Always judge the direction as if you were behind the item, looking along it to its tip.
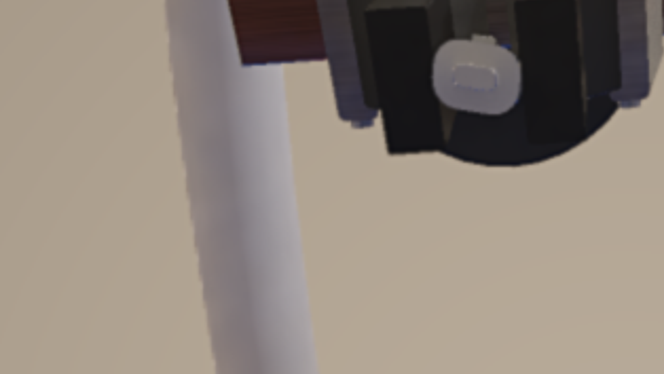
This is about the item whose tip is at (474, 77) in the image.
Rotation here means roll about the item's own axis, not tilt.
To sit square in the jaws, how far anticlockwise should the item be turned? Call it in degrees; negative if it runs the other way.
-13
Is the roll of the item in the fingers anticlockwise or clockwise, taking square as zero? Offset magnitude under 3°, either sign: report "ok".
Anticlockwise
